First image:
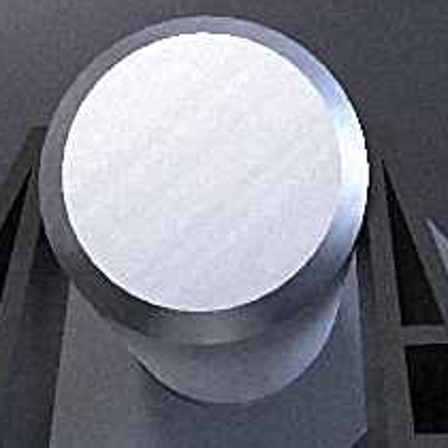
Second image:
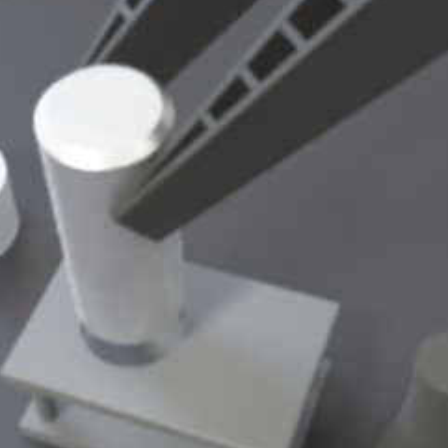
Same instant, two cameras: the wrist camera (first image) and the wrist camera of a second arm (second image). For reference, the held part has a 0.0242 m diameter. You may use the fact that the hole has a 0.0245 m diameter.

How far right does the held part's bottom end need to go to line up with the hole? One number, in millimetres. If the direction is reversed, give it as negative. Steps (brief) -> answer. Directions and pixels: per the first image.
Lower end at (228, 287), hole at (226, 295)
Gap along the axis ≈ 7.6 mm
Pushed straight in, it lands at (227, 295)
Its miss has a component of 1.1 px right
Scale that way ≈ 8.73 px/mm
Offset = 1.1 / 8.73 = 0.1 mm
Final answer: -0.1

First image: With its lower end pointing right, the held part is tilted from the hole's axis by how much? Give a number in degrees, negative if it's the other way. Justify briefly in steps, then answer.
Lower end at (228, 287)
50 mm back along its center line: (208, 195)
If it were straight, that would be at (236, 211)
The difference has a component of 28.2 px left
At about 12.75 px/mm, that's 28.2 / 12.75 = 2.2 mm
Its tail end leans asin(2.2 / 50) = 3° that way, so its lower end points right
Final answer: 3

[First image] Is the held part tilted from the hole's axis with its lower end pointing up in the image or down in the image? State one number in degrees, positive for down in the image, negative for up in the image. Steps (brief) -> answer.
Lower end at (228, 287)
50 mm back along its center line: (208, 195)
If it were straight, that would be at (236, 211)
The difference has a component of 15.6 px up in the image
At about 12.87 px/mm, that's 15.6 / 12.87 = 1.2 mm
Its tail end leans asin(1.2 / 50) = 1° that way, so its lower end points down in the image
Final answer: 1
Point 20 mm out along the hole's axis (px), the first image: (228, 273)
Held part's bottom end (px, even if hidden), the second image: (130, 303)
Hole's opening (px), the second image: (133, 323)
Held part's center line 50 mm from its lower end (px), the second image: (108, 148)
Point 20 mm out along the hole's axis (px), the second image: (126, 269)
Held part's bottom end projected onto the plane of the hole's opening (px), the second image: (132, 322)

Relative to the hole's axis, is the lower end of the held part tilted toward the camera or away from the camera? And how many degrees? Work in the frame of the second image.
Away, 3°

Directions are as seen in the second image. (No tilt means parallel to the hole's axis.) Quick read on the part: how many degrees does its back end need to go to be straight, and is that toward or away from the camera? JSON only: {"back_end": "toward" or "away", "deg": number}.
{"back_end": "away", "deg": 3}
